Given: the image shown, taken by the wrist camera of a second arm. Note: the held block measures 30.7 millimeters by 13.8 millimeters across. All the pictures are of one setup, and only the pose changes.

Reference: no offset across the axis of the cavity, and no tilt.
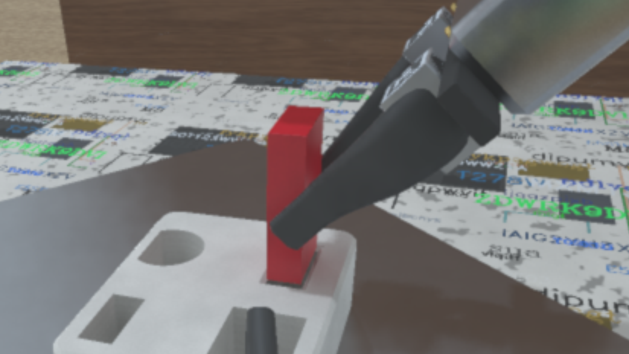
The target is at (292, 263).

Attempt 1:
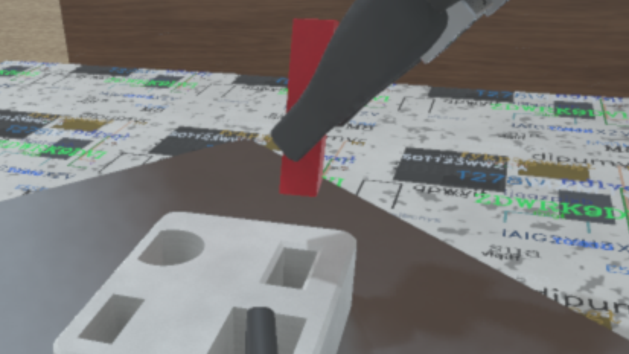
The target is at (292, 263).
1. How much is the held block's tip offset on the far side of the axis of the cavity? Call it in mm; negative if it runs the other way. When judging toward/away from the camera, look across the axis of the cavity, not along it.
+5.9
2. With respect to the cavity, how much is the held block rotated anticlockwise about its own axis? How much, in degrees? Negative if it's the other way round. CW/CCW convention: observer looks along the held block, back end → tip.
+7
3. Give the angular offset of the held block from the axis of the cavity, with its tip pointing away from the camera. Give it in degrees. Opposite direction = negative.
-12
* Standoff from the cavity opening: 31.6 mm

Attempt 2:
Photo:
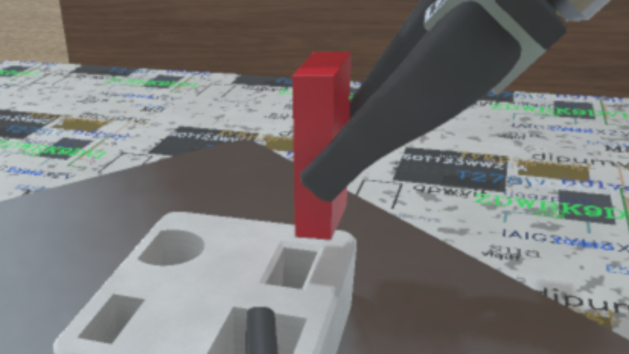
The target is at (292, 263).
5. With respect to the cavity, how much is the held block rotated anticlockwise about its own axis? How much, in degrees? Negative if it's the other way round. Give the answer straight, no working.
-1
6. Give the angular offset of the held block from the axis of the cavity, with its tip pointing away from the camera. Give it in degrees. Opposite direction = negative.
-1
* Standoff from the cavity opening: 19.9 mm

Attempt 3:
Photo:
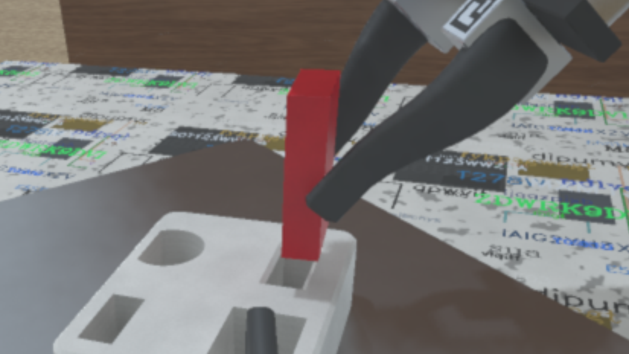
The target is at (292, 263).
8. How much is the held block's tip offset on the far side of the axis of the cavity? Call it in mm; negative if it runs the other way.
-9.6
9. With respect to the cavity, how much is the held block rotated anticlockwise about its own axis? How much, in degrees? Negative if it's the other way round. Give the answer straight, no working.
+4
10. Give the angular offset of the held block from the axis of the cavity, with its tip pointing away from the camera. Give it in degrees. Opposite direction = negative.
0
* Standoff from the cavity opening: 16.4 mm

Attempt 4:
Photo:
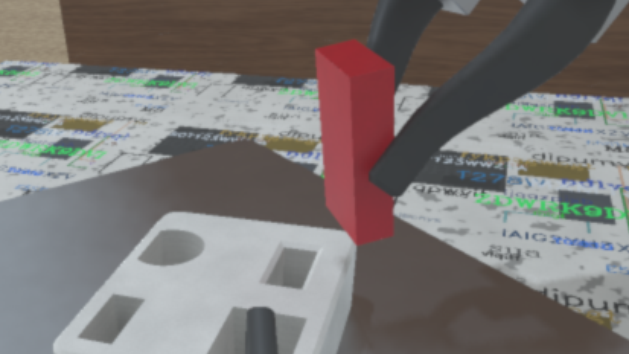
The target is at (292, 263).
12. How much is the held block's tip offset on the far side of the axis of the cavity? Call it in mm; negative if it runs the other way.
-11.9
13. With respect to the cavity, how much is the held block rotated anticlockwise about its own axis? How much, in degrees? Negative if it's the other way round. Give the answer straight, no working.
+31
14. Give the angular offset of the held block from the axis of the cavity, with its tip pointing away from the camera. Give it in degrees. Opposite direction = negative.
+5
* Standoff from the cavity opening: 27.0 mm

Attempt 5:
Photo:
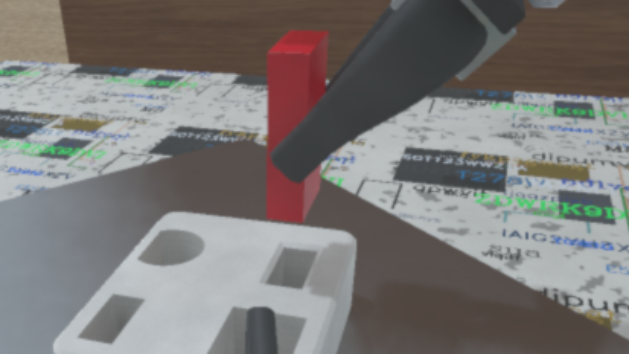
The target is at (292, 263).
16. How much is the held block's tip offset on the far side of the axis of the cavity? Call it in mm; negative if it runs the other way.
-0.3
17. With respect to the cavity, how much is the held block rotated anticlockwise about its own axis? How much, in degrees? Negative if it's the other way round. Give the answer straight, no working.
0
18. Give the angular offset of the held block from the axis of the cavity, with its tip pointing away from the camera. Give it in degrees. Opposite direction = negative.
0
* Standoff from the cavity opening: 27.3 mm

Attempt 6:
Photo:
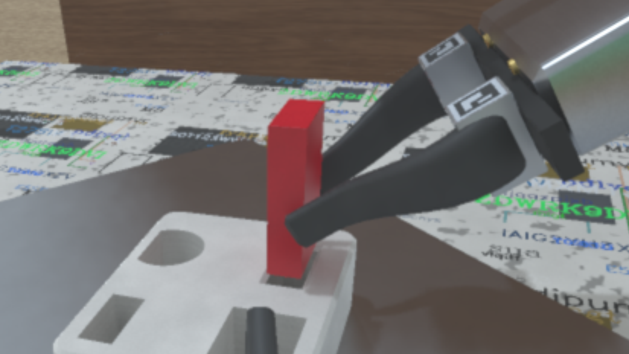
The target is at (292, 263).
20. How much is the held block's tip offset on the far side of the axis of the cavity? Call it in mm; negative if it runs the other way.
0.0
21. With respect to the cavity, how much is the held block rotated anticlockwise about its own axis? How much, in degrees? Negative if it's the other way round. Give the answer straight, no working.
0
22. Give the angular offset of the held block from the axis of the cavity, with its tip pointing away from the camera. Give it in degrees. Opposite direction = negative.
0
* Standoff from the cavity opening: 3.0 mm

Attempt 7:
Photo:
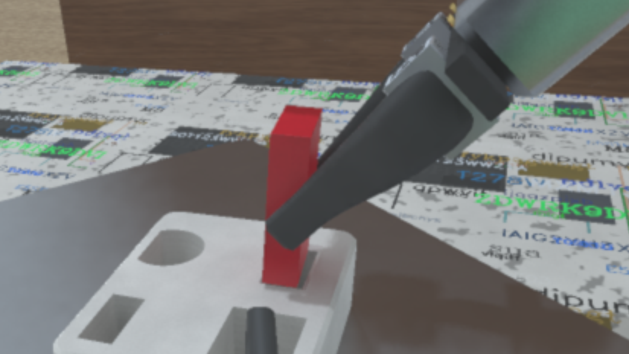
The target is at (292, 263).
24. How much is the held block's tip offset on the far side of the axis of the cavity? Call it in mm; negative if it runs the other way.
-5.4
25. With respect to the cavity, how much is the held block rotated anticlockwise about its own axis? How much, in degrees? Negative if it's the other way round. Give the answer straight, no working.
+4
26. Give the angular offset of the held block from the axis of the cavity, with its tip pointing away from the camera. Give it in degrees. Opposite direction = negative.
0
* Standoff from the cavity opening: 2.4 mm
